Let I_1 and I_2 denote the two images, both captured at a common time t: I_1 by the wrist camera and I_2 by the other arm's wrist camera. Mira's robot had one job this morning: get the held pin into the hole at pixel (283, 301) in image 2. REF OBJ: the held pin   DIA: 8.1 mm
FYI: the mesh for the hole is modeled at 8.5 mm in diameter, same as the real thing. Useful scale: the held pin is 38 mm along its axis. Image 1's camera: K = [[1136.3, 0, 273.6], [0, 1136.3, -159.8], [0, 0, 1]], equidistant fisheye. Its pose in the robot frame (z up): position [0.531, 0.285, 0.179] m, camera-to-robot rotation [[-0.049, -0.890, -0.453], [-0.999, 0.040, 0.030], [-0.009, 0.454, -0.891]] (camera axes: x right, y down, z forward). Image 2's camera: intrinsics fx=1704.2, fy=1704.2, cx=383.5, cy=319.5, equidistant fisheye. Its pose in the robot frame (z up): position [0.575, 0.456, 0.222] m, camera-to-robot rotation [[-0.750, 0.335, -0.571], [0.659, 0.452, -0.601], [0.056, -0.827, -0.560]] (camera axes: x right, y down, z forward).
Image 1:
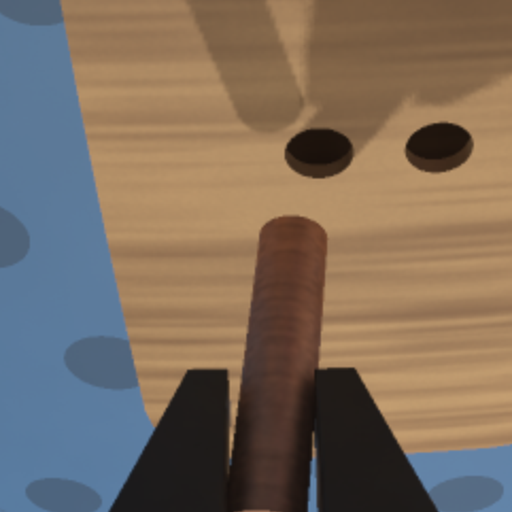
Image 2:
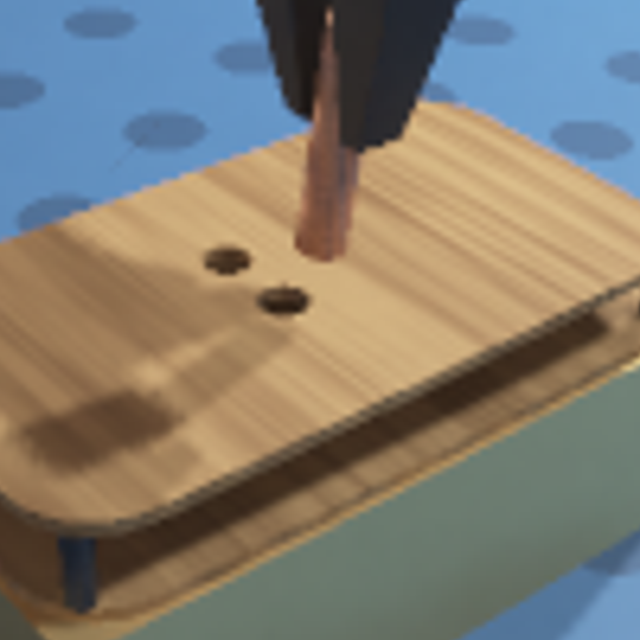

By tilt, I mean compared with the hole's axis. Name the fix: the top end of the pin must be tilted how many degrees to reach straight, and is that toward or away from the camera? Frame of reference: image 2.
2 degrees away from the camera
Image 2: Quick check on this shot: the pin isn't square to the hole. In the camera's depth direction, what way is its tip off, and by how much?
Away from the camera, 2°
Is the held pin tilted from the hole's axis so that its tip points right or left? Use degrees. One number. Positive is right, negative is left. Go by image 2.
-5
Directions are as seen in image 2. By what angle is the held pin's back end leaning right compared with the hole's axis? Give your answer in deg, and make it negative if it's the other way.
5
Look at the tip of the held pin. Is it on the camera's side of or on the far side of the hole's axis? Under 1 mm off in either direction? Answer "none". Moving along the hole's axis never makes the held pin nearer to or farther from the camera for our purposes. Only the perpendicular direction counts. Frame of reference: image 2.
none
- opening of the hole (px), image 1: [319, 153]
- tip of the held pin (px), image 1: [293, 237]
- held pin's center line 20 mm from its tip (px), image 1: [279, 376]
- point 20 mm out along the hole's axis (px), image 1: [323, 275]
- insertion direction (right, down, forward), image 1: [0.01, -0.45, 0.89]
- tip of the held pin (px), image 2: [321, 246]
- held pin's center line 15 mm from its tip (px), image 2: [333, 162]
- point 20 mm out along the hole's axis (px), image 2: [287, 189]
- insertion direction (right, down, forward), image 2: [-0.06, 0.83, 0.56]
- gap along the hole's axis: 10.1 mm
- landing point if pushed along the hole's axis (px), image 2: [318, 301]
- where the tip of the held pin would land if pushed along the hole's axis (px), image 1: [293, 179]
